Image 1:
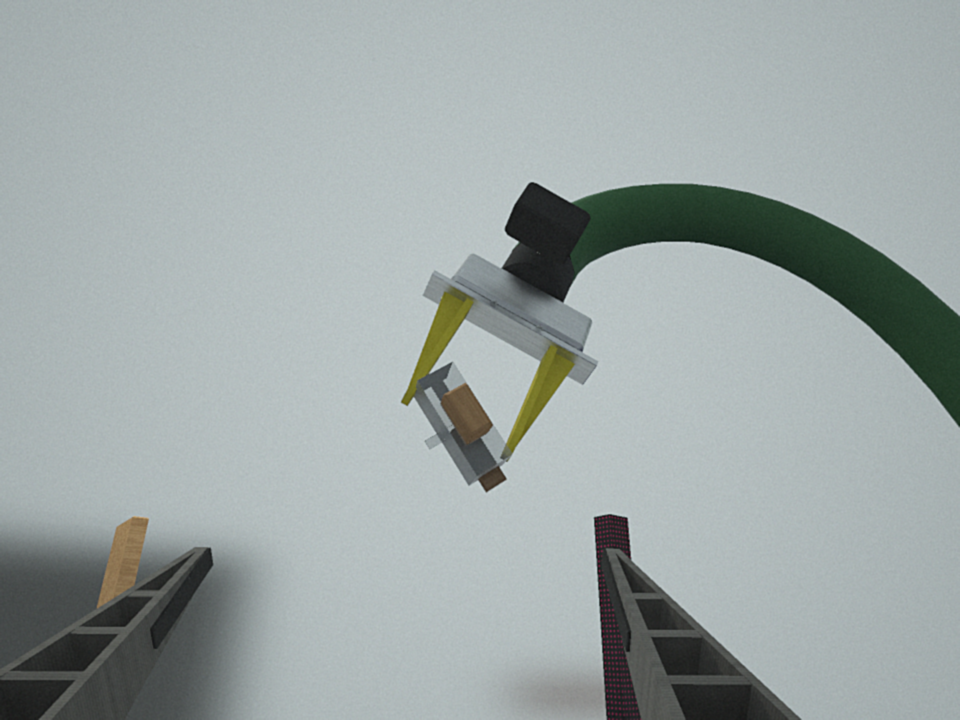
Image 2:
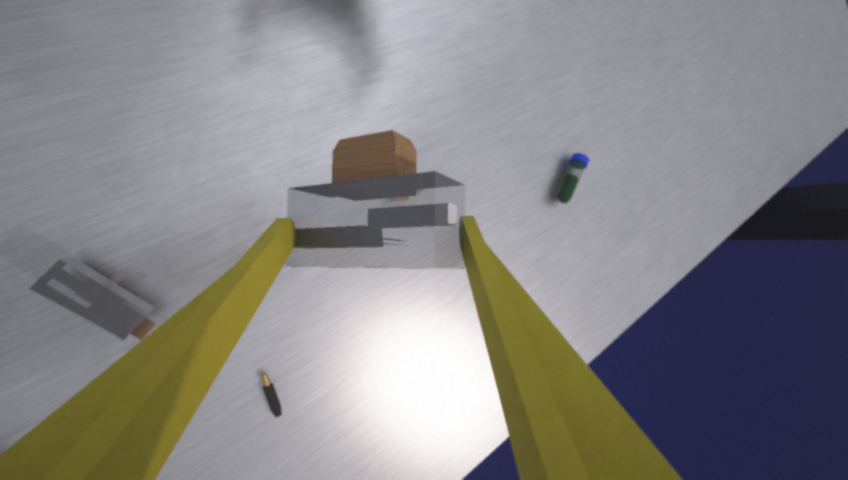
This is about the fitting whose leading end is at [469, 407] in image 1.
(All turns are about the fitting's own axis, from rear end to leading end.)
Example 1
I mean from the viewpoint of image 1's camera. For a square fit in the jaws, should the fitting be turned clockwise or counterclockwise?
counterclockwise
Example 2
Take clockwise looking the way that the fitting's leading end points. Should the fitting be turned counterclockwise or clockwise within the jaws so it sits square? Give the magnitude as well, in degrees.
30° clockwise
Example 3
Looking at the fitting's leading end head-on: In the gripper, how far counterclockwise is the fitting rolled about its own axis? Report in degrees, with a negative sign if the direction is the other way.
-30
